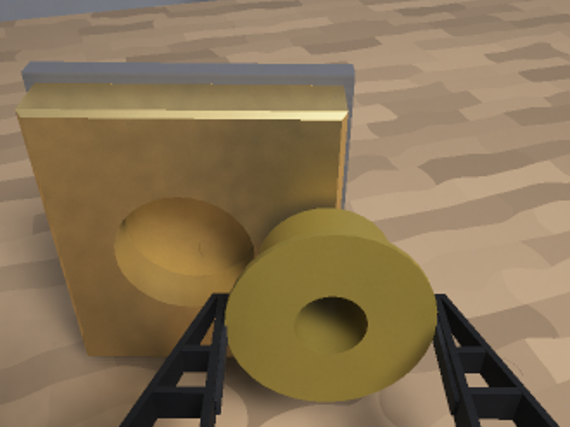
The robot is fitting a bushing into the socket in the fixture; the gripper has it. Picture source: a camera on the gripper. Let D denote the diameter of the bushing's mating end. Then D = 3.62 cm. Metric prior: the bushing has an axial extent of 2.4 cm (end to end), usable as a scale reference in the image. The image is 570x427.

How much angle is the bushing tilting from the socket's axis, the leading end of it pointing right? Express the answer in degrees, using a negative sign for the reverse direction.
0

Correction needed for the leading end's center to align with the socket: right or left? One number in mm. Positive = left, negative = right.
36.9

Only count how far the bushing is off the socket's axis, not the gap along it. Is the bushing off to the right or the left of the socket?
It's off to the right.

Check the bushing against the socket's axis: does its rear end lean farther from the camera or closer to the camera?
Closer

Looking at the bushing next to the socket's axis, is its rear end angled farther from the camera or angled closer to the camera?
Closer

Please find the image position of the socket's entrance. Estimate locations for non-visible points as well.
(185, 256)

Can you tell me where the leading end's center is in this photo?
(324, 269)

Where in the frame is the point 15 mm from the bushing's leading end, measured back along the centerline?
(328, 303)

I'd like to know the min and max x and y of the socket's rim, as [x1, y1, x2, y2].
[114, 197, 254, 306]

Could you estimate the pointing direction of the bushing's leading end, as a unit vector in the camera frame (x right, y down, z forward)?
[-0.01, -0.56, 0.83]

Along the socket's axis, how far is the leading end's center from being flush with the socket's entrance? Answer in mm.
3.8 mm

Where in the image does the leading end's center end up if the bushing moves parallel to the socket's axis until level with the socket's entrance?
(324, 260)
